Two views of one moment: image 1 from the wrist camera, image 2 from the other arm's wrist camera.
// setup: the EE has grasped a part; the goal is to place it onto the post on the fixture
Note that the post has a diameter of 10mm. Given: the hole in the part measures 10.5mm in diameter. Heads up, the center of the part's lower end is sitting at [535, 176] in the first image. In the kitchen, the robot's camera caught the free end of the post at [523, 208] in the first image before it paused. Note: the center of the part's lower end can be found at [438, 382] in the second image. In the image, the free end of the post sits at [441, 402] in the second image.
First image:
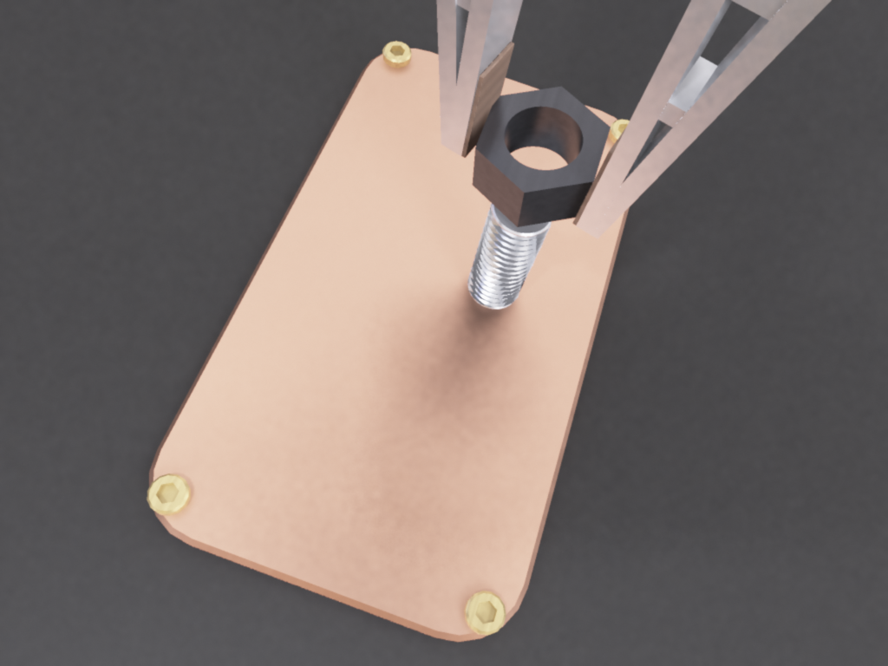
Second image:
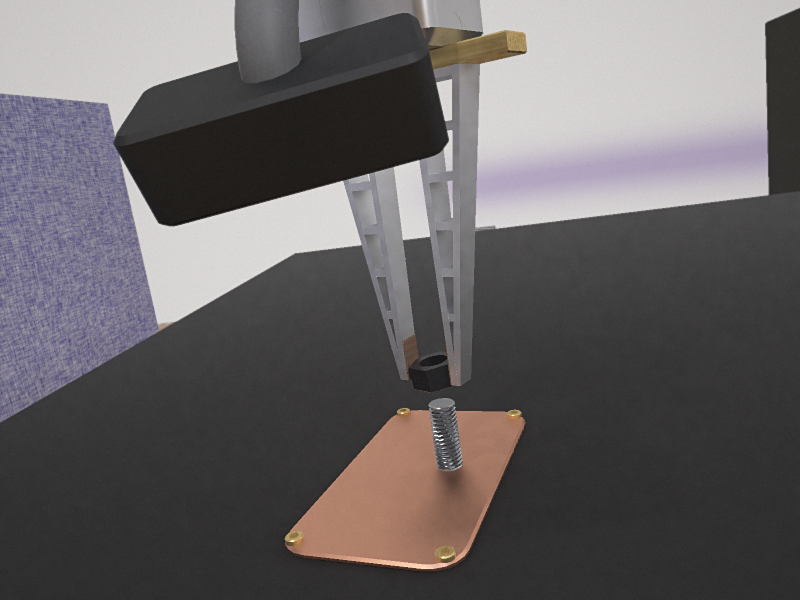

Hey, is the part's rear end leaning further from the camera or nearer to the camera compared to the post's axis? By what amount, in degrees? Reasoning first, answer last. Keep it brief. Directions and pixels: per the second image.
If it were straight, the part would be seen about 70° from end-on
It's seen about 69° from end-on
Its rear end leans 70 - 69 = 1° nearer to the camera, so its lower end points further from the camera
Final answer: 1 degree nearer

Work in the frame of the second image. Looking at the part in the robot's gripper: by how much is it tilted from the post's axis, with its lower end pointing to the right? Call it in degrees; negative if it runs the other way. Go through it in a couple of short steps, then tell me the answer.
Lower end at [438, 382]
10 mm back along its center line: [432, 356]
If it were straight, that would be at [435, 356]
The difference has a component of 3.0 px to the left
At about 2.78 px/mm, that's 3.0 / 2.78 = 1.1 mm
Its rear end leans asin(1.1 / 10) = 6° that way, so its lower end points to the right
Final answer: 6
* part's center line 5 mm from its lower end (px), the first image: [540, 154]
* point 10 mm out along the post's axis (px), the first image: [538, 167]
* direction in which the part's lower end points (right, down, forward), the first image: [-0.01, 0.41, 0.91]
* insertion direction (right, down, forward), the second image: [0.14, 0.97, 0.21]
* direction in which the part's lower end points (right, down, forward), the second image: [0.25, 0.94, 0.22]
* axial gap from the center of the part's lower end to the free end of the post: 8.0 mm
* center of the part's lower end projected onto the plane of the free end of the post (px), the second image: [441, 402]
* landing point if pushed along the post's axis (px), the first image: [523, 208]
